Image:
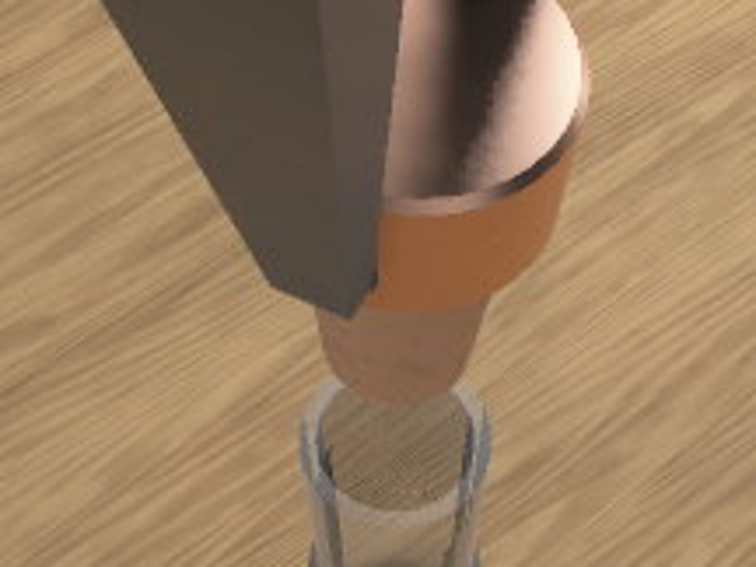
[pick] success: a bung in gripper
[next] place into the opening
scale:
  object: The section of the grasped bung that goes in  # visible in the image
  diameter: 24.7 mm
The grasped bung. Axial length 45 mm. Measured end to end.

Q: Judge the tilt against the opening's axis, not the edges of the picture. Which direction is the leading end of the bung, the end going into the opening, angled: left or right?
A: left
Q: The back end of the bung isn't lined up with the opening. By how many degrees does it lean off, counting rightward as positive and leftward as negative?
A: +2°
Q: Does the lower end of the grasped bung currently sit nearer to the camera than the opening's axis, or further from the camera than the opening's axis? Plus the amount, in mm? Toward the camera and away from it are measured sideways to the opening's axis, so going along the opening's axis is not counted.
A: 2.3 mm further
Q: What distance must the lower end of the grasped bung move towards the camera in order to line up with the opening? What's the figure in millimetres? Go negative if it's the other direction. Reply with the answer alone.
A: 2.3
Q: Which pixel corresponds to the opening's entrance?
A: [395, 439]
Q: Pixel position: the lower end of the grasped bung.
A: [397, 339]
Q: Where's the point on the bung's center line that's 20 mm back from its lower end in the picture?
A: [403, 238]
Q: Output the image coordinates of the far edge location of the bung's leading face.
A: [397, 276]
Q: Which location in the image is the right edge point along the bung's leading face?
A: [471, 342]
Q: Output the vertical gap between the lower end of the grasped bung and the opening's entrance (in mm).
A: 22.0
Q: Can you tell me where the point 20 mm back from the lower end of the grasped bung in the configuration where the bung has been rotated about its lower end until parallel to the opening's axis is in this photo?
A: [397, 235]
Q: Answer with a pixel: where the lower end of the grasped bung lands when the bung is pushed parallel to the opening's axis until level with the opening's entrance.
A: [396, 426]
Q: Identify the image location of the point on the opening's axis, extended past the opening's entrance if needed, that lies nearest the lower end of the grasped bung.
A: [395, 354]
